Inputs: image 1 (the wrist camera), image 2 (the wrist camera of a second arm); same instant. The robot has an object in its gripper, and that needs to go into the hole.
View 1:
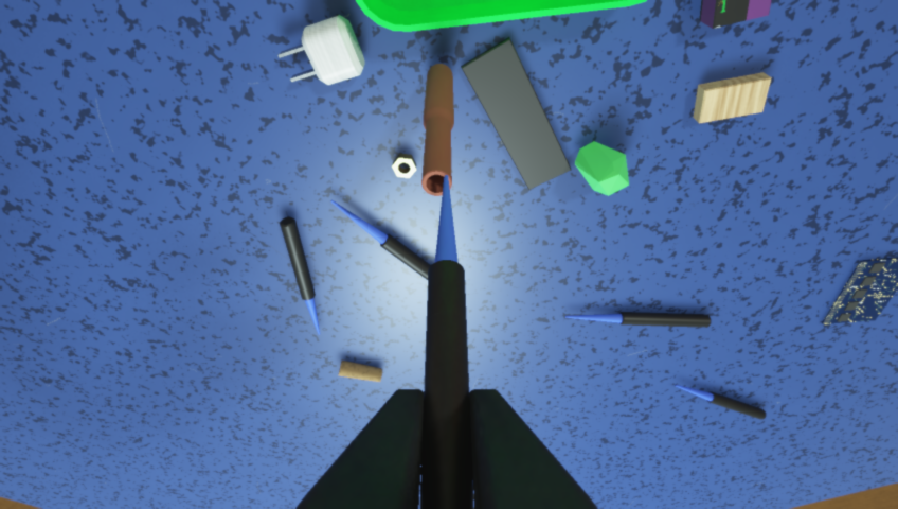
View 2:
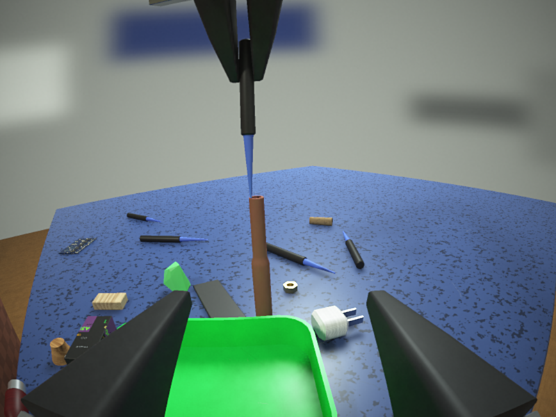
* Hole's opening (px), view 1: [436, 183]
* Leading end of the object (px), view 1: [446, 176]
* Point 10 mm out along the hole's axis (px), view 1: [436, 199]
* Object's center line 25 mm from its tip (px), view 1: [446, 223]
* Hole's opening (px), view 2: [256, 197]
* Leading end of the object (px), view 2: [251, 197]
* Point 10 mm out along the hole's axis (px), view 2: [255, 183]
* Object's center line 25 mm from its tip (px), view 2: [249, 163]
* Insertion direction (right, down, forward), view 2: [0.04, 0.97, 0.26]
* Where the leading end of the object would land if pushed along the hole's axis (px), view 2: [251, 198]
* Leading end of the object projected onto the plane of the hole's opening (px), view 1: [446, 176]
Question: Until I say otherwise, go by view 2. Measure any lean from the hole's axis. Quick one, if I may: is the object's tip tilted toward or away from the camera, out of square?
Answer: Toward
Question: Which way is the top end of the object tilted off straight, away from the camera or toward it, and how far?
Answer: Away from the camera, 6 degrees
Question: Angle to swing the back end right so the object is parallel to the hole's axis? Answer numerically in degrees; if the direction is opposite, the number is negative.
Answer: -1
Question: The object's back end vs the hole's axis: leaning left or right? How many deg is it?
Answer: 1 deg right
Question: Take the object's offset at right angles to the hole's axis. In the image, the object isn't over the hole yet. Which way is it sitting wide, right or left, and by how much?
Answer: Left, 3.9 mm
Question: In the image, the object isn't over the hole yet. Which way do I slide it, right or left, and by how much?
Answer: Right, 3.9 mm
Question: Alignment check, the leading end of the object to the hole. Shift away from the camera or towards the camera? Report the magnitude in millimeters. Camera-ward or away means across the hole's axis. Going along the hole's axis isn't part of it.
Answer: 2.7 mm away
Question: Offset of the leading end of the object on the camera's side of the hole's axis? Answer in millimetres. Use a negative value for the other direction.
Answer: +2.7
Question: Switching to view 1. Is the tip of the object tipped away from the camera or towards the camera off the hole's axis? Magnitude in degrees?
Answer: 6 deg towards
